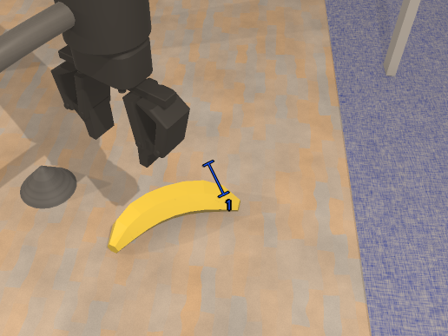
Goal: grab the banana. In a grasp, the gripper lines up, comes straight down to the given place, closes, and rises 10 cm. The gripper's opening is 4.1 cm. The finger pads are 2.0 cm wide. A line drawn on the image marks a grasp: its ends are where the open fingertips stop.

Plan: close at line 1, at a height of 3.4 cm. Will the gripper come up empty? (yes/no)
yes
